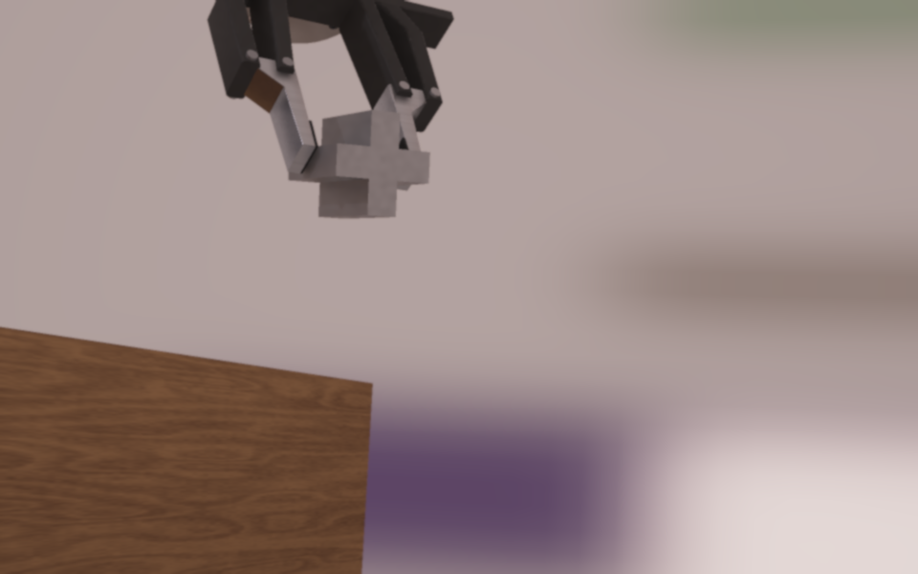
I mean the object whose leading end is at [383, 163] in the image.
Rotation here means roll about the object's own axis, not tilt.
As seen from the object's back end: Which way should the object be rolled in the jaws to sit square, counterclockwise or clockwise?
Counterclockwise
